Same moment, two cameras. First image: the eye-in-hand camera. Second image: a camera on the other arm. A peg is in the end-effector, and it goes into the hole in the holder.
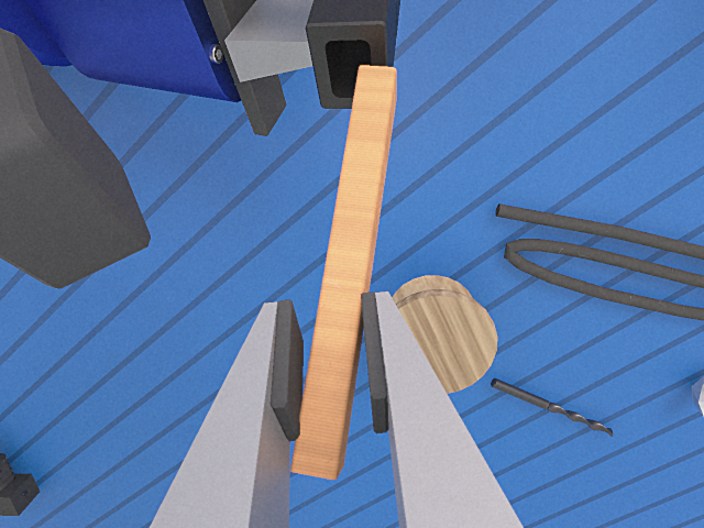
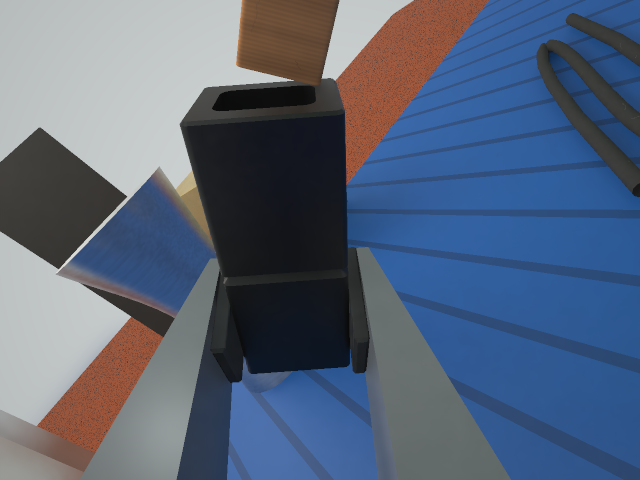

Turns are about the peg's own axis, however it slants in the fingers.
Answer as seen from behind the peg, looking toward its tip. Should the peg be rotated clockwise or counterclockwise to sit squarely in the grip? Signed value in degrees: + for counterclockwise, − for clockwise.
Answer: -4
